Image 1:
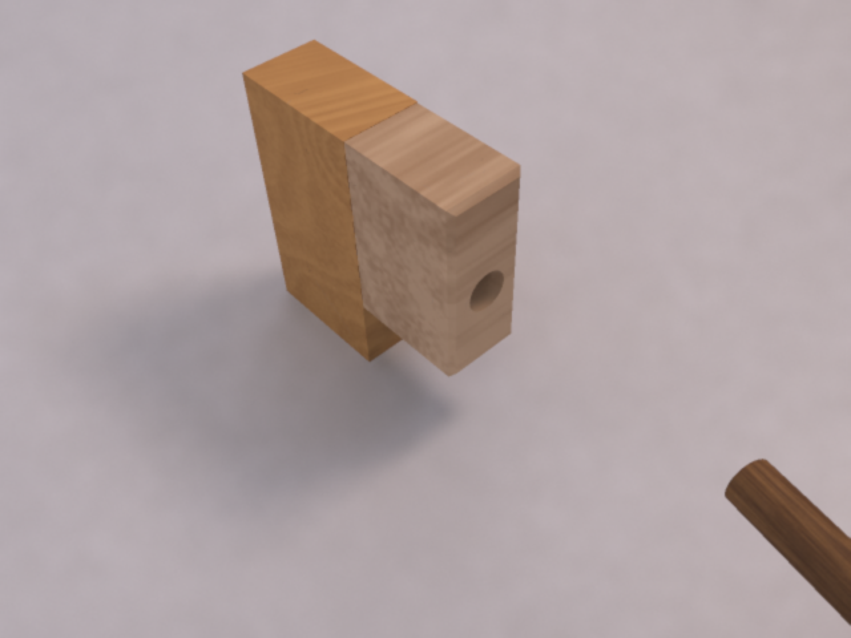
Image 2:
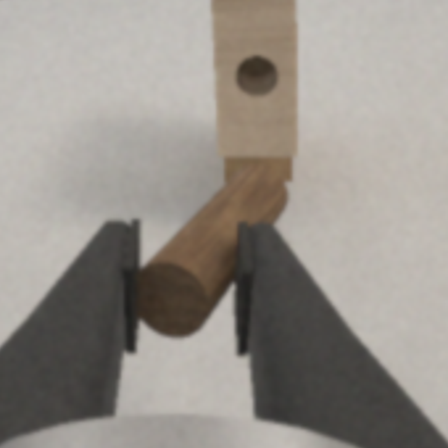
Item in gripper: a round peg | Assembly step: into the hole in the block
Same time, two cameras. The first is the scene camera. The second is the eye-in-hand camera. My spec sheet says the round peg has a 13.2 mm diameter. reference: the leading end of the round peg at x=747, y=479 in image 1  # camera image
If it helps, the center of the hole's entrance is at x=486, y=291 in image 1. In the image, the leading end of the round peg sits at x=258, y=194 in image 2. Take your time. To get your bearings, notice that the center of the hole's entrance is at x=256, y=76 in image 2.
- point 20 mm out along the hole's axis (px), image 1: x=538, y=328
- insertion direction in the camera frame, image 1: [-0.67, -0.53, 0.52]
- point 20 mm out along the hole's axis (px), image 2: x=256, y=95
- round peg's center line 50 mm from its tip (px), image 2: x=175, y=293
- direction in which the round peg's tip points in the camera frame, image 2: [0.38, -0.33, 0.86]
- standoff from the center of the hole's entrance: 87.0 mm
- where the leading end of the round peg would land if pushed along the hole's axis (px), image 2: x=258, y=78
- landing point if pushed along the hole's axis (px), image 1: x=488, y=292

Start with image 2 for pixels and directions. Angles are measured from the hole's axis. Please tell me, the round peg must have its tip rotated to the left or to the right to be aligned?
To the left.

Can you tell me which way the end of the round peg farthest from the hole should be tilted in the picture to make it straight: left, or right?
Right

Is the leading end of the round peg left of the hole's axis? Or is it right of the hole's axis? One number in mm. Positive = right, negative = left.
0.5

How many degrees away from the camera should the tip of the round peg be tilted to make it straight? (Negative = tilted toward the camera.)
-6°

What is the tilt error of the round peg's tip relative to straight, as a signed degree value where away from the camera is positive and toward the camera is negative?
+6°
